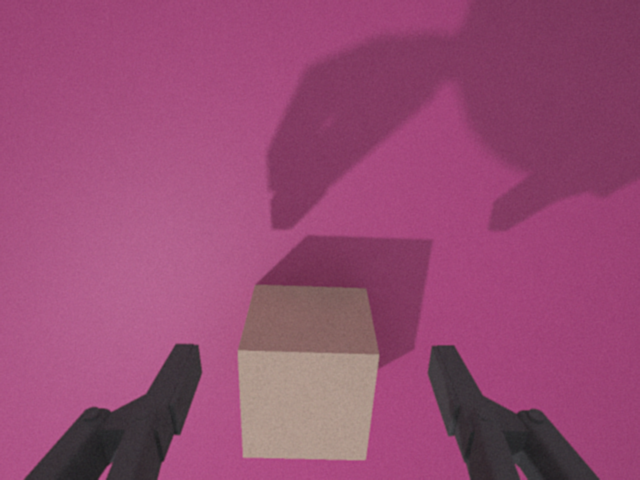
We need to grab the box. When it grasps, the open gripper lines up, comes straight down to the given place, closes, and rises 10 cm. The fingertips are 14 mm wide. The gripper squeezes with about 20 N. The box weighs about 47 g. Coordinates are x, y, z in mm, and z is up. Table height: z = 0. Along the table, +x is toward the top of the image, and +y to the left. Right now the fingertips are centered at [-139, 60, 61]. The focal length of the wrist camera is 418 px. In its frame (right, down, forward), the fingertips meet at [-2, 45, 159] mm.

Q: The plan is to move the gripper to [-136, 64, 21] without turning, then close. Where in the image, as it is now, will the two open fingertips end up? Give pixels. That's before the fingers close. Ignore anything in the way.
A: [212, 294] and [399, 295]

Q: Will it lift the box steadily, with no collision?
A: No
